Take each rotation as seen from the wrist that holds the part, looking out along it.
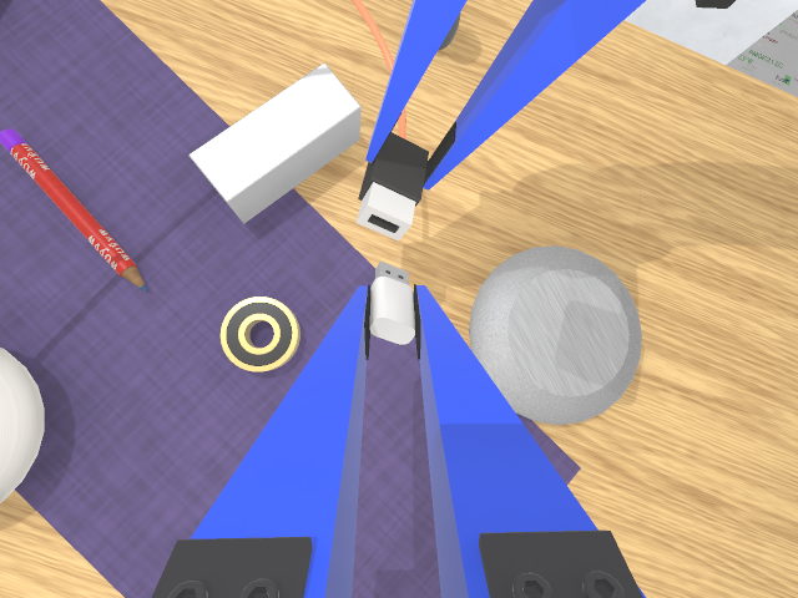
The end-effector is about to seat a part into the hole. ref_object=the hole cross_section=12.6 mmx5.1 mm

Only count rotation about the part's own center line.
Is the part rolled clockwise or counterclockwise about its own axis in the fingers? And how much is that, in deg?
26 degrees clockwise

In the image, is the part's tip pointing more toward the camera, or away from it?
away

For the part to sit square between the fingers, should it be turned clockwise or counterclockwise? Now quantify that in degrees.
26 degrees counterclockwise
